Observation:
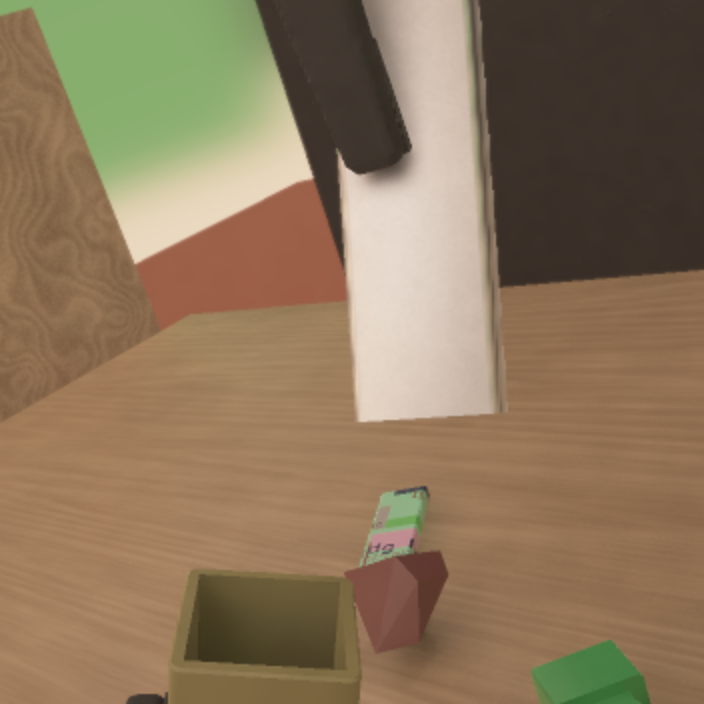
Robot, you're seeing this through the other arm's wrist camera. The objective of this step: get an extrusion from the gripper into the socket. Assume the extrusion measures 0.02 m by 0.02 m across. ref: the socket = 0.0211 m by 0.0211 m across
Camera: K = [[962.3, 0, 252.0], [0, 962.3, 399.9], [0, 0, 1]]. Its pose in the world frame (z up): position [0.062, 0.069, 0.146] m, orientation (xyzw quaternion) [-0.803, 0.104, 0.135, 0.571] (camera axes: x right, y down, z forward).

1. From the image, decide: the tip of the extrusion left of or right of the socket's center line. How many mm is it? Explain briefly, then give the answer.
Tip at (434, 416), socket at (267, 618)
Gap along the axis ≈ 24.8 mm
Pushed straight in, it lands at (417, 564)
Its miss has a component of 144.3 px right
Scale that way ≈ 6.83 px/mm
Offset = 144.3 / 6.83 = 21.1 mm
So: right, 21.1 mm
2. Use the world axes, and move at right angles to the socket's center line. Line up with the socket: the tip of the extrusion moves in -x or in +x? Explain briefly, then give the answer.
Move right ≈ -21.1 mm, along [0.92, -0.15, -0.37]
Move away from the camera ≈ -19.1 mm, along [0.15, 0.99, -0.02]
x: -21.1 × 0.92 + -19.1 × 0.15 = -22.3 mm
So: -x
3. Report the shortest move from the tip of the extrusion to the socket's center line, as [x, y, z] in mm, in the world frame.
[-22.3, -15.7, 8.2]
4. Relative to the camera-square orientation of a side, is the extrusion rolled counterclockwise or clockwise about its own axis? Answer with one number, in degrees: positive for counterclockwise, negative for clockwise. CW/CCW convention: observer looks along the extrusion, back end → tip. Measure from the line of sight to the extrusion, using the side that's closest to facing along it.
-7
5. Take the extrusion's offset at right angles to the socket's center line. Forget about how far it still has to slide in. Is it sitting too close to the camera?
No
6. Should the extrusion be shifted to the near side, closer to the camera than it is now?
Yes
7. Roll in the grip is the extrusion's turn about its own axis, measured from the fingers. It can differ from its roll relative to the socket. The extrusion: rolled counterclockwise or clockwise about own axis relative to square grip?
counterclockwise
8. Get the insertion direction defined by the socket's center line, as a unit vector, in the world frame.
[-0.37, 0.04, -0.93]
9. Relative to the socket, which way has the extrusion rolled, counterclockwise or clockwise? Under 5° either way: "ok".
clockwise
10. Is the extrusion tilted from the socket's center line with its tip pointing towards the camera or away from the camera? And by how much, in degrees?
towards, 22°
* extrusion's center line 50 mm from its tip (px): (411, 77)
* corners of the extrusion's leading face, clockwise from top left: (353, 422), (378, 420), (508, 411), (501, 413)
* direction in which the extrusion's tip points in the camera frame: [0.06, 1.00, -0.02]
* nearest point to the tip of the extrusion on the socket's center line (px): (276, 456)
